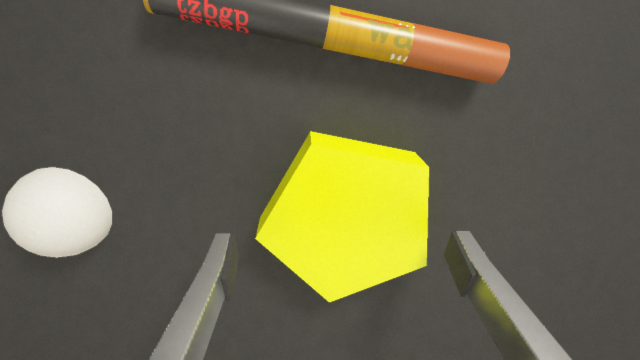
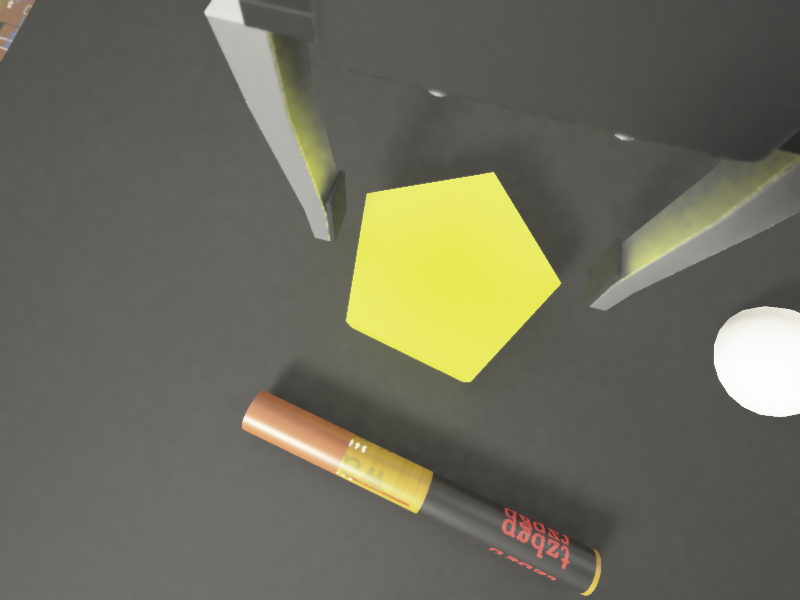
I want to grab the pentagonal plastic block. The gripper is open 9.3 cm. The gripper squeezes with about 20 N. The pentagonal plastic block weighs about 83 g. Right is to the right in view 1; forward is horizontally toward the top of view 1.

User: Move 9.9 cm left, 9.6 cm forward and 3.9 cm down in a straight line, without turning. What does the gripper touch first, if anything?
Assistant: The pentagonal plastic block
